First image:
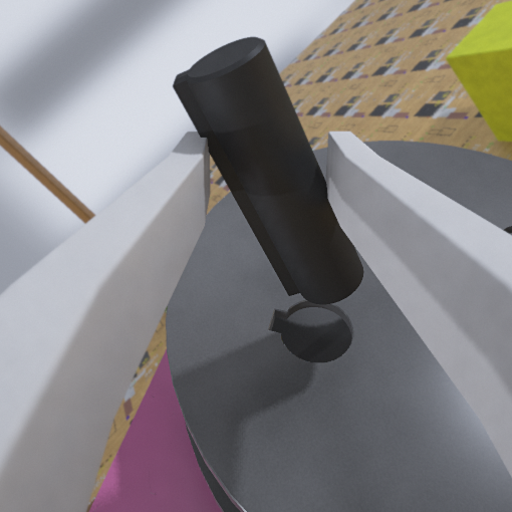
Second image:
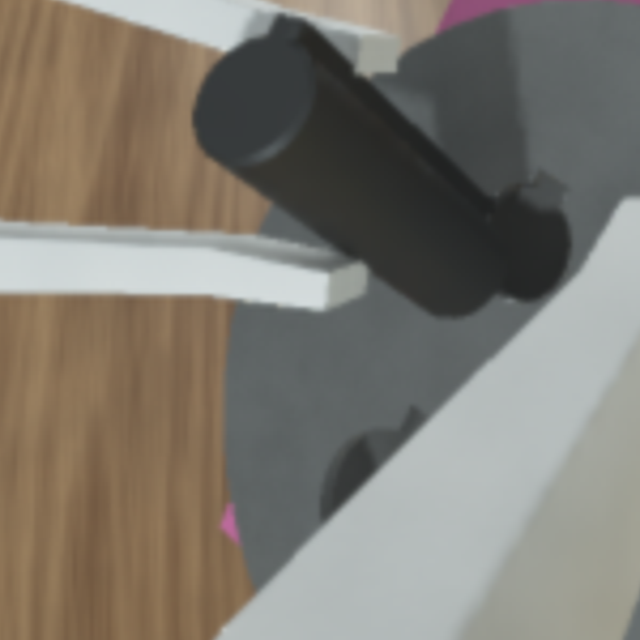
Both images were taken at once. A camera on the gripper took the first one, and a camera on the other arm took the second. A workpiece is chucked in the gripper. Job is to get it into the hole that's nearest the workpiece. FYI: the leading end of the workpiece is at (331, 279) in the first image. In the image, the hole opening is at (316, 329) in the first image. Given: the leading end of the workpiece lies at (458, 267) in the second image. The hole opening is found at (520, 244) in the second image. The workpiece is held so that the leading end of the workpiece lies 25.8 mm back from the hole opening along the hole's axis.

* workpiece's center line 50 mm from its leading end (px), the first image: (277, 167)
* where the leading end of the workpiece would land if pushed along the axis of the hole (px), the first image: (328, 323)
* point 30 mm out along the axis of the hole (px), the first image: (317, 277)
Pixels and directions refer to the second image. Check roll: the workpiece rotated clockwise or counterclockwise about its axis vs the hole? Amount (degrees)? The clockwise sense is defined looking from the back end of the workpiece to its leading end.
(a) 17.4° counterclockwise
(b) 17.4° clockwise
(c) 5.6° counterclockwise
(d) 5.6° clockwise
a
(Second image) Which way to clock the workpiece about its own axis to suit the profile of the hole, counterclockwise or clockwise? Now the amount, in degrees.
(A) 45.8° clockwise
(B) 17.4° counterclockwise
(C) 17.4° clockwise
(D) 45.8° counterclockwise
C
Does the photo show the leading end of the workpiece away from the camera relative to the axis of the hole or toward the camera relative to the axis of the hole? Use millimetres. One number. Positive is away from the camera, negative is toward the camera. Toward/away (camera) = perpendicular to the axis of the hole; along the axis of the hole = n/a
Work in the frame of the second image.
-1.3
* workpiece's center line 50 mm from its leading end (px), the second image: (353, 182)
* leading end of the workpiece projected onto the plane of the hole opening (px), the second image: (524, 267)
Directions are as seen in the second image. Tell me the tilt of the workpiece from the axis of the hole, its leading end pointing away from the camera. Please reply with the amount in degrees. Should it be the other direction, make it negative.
11.2
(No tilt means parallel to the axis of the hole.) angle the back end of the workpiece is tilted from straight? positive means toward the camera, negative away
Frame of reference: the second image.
+11.2°
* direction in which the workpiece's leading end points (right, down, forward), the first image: [0.41, 0.79, 0.45]
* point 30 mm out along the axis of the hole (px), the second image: (442, 241)
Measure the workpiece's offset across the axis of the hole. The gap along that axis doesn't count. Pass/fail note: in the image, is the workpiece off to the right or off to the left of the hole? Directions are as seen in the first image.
Off to the right
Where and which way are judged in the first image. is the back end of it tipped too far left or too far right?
left
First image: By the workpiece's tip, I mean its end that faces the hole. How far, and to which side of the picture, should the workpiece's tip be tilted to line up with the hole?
21.2° to the left
